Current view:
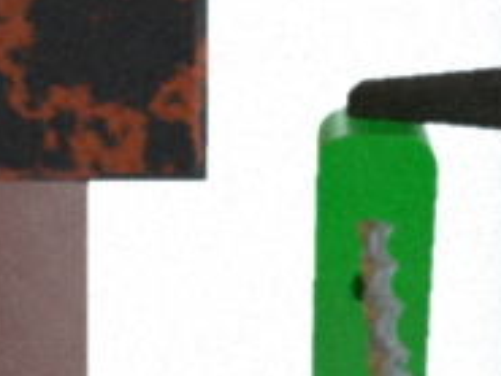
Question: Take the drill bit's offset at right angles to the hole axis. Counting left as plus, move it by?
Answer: 1.5 mm
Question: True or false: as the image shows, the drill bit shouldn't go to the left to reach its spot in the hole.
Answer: False
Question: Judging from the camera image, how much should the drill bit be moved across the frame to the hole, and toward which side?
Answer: 1.5 mm toward the left
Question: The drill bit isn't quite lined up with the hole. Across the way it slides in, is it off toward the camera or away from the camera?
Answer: toward
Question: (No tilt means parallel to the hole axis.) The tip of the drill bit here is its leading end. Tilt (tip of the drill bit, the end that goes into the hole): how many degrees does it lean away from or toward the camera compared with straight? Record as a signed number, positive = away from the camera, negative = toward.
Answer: -7°
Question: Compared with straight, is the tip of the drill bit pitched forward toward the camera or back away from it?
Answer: The tip is pitched forward toward the camera.
